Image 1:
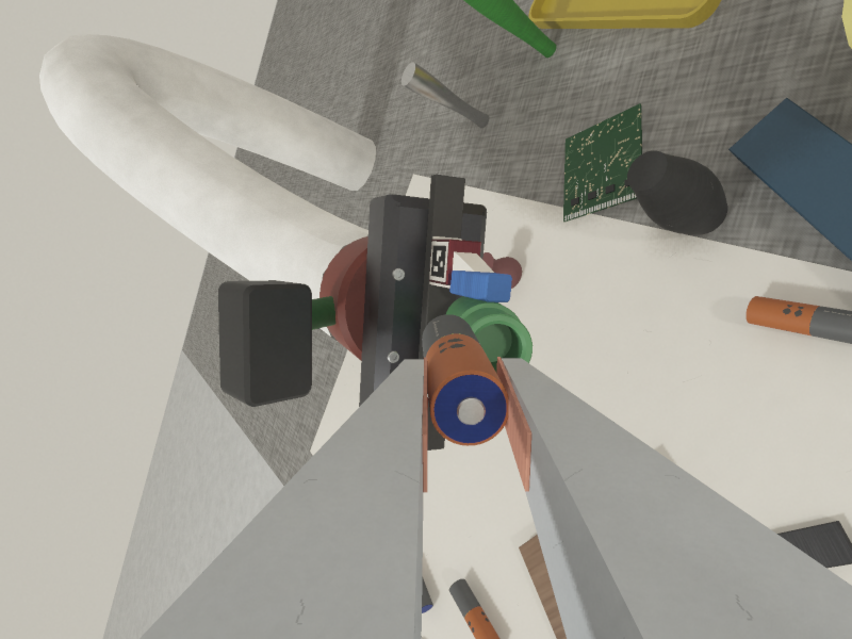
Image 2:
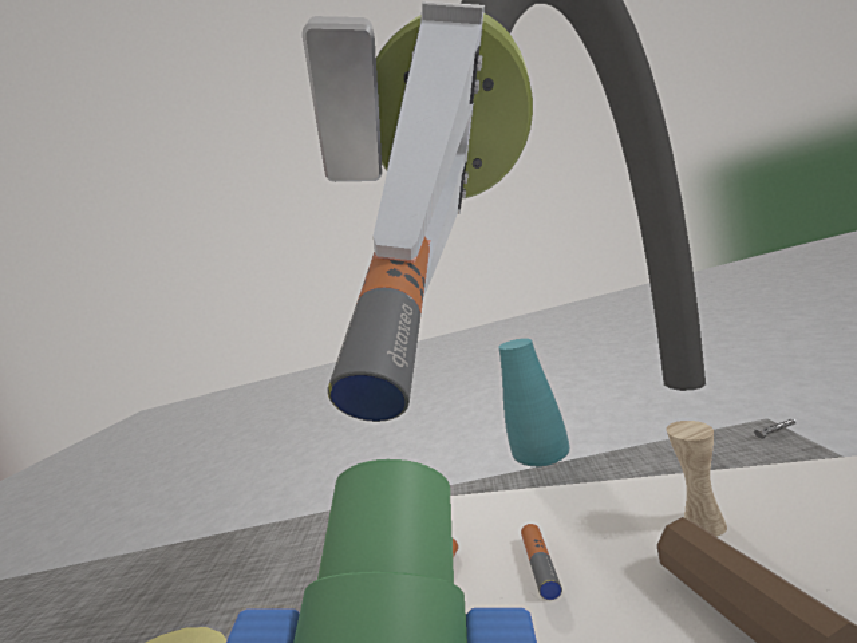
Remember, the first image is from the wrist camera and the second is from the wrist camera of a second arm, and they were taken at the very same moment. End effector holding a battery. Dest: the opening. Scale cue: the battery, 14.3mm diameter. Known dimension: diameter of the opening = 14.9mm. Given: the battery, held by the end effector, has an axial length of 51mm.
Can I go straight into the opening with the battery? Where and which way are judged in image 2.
No. Swing the battery's tail end 4° left, pivoting on its tip. Shift the battery 6.1 mm right and 14.8 mm to the far side. Then slide it straight in.

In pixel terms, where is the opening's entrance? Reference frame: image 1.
[497, 349]

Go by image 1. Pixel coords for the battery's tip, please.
[447, 339]

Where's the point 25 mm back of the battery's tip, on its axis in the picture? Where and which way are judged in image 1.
[456, 367]

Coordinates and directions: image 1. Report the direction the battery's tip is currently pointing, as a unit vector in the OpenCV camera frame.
[-0.04, -0.21, 0.98]

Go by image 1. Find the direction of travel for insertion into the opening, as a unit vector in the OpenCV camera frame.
[-0.05, -0.14, 0.99]

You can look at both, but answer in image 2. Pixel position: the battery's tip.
[368, 400]

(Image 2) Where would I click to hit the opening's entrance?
[393, 486]

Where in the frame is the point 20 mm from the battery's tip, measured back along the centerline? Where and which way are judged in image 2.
[386, 322]

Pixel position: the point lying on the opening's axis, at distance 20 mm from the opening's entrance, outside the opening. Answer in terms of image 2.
[399, 397]

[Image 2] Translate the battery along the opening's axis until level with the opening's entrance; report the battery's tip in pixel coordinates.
[361, 441]

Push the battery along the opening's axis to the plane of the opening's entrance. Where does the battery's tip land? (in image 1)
[445, 334]

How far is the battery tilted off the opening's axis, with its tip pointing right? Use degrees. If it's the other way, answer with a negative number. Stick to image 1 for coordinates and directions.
0
